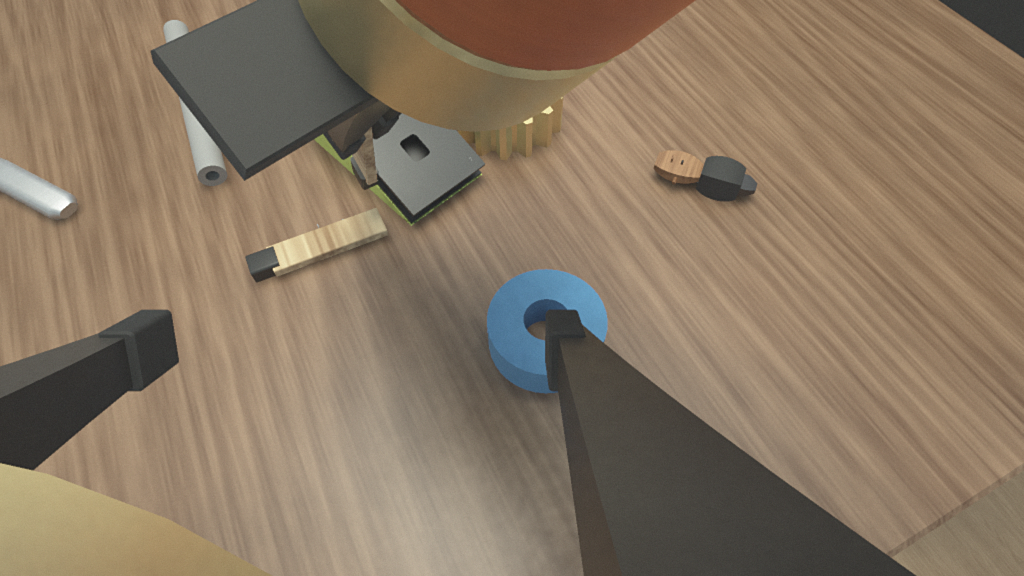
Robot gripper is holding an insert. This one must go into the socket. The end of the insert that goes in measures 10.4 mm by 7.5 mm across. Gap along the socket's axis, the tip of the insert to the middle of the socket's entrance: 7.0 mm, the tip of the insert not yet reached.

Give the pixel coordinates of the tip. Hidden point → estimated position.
[366, 176]
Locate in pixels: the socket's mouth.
[415, 147]
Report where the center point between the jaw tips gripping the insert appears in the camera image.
[355, 131]
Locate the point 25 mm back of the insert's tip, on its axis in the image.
[362, 150]
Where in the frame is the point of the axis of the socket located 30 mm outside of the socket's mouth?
[422, 110]
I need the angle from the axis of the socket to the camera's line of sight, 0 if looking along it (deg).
29.1 degrees
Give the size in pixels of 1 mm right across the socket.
2.4
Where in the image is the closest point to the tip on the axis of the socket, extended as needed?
[416, 139]
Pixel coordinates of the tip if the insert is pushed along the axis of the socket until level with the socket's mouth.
[365, 184]
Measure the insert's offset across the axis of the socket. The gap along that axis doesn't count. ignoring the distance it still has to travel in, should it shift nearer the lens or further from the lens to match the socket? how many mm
further from the lens, 20.8 mm
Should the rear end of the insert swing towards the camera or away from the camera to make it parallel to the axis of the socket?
away
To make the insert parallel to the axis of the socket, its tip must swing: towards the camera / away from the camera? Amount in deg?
towards, 4.6 degrees
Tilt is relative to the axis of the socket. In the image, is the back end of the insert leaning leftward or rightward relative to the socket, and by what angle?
Leftward, 4.2°
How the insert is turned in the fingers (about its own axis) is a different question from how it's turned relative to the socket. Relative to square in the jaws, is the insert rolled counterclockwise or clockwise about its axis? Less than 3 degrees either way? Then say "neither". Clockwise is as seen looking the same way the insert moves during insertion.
clockwise
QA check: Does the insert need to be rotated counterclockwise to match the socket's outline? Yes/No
Yes
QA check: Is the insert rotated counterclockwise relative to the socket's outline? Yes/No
No
